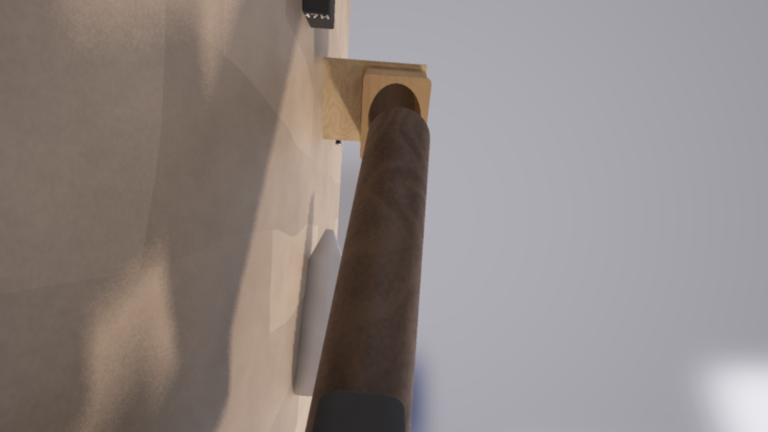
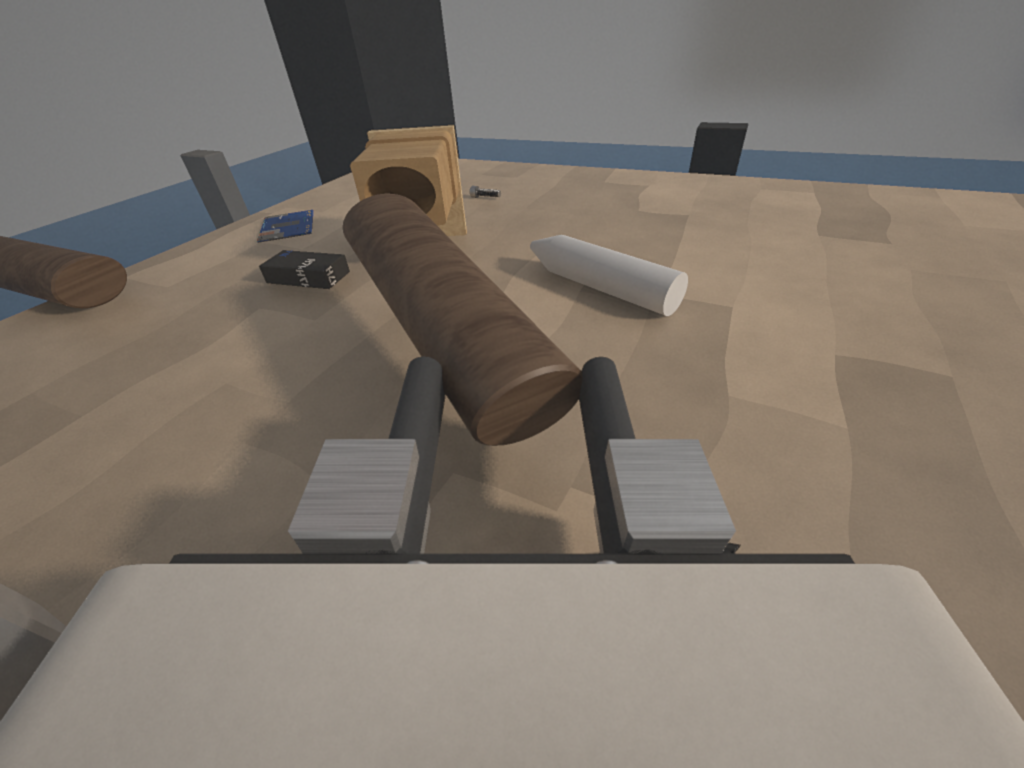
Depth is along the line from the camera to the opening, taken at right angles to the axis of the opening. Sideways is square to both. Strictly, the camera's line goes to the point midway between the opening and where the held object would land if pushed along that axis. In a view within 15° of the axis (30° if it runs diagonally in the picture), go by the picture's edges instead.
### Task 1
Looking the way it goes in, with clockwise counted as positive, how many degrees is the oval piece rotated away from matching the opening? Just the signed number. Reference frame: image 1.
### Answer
+3.3

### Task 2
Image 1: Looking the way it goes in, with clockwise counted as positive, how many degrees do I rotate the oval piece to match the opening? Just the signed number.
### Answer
-3.3

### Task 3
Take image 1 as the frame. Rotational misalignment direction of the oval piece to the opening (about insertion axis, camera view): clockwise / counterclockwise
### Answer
clockwise

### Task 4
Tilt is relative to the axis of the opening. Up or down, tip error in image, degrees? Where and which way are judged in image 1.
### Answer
Up 28.8°

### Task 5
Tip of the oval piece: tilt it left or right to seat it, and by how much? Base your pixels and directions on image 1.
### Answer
Left by 7.4°

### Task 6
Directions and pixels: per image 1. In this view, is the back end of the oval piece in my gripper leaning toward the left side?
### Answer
Yes
